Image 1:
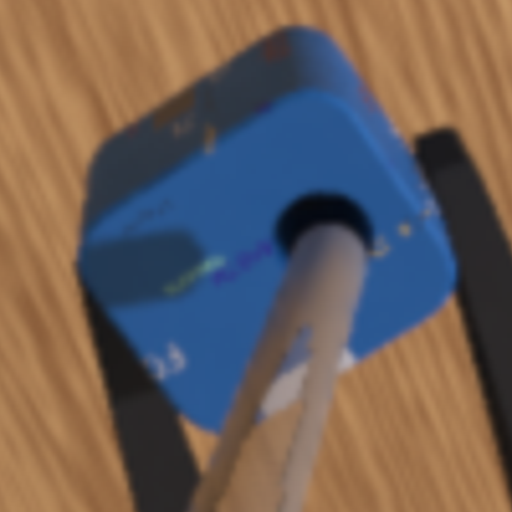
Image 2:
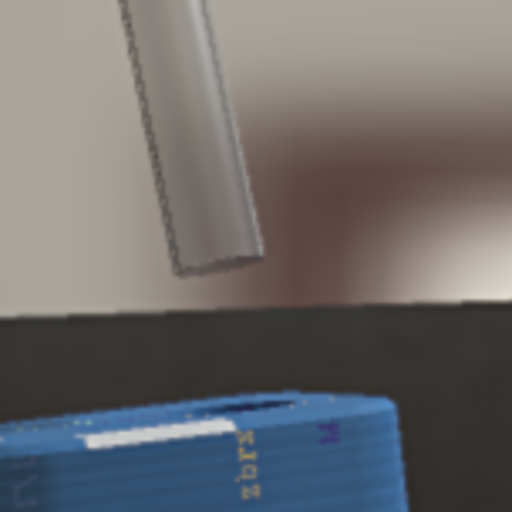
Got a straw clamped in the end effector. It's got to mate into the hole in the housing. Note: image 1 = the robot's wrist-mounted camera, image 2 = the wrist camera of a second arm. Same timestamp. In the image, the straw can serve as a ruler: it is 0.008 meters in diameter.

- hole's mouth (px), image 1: (323, 239)
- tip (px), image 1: (329, 261)
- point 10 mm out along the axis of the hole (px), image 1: (328, 267)
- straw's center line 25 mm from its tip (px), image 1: (311, 316)
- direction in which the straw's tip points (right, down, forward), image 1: [0.22, -0.16, 0.96]
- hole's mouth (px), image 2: (230, 408)
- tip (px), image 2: (219, 266)
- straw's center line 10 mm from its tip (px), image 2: (196, 156)
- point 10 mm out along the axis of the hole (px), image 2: (218, 293)
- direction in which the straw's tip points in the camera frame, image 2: [0.19, 0.96, -0.19]
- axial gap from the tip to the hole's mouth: 12 mm
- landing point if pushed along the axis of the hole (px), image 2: (234, 407)
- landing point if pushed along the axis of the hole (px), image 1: (323, 227)
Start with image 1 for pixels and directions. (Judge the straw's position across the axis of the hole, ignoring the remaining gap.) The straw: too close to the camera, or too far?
Too close
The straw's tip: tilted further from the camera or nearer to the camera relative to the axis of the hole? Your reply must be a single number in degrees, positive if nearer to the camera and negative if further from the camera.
-7
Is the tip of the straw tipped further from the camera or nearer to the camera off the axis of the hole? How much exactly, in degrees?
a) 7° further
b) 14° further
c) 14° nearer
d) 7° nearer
a
